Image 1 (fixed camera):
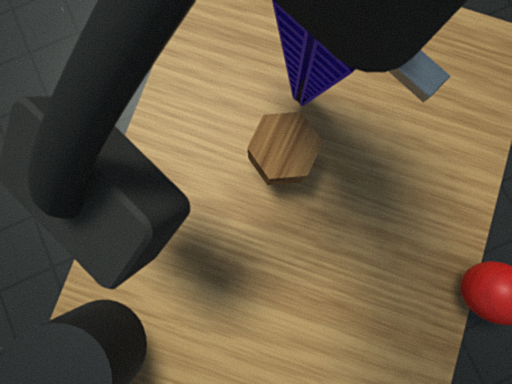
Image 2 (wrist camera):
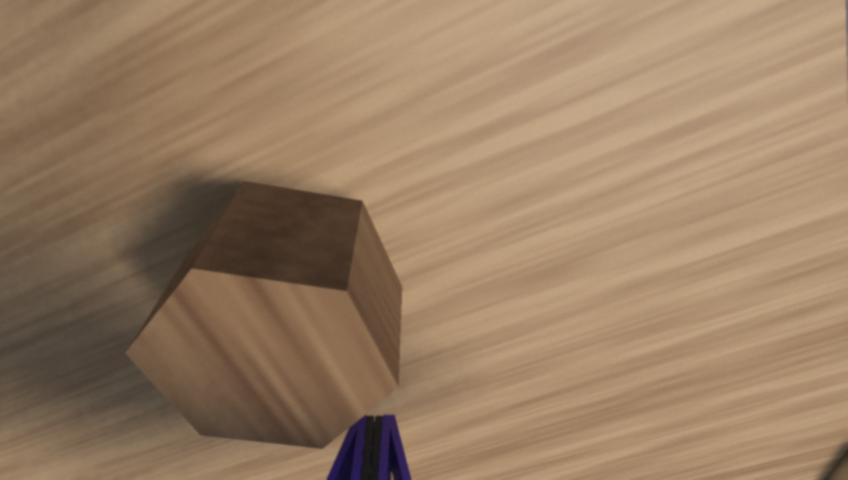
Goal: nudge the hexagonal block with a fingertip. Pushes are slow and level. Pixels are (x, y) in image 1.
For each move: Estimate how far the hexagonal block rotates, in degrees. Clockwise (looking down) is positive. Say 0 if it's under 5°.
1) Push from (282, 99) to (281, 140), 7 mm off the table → 0
